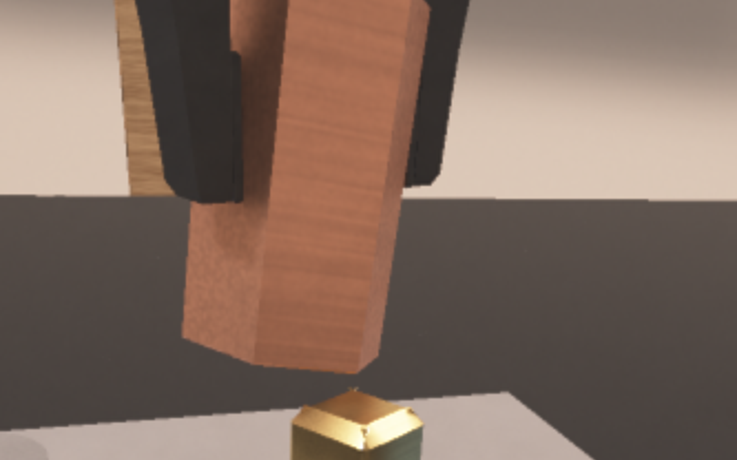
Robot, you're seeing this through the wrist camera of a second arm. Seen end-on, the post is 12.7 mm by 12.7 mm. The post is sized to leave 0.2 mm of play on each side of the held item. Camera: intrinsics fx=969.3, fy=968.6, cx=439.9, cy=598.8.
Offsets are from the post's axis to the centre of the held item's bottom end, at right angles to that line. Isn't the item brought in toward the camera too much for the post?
No

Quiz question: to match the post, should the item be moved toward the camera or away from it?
Toward it

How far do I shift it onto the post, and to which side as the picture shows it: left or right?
9.8 mm to the right

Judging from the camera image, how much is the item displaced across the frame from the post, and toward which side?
9.8 mm toward the left

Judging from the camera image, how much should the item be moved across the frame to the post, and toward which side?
9.8 mm toward the right

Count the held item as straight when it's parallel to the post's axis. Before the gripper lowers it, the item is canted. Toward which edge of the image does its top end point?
Right

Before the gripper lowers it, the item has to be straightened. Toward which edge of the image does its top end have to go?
Left

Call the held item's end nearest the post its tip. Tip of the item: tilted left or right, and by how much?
Left by 6°

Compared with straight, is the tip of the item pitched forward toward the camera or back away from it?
The tip is pitched forward toward the camera.

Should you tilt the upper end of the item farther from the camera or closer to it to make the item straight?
closer

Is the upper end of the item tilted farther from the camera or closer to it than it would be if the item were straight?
farther
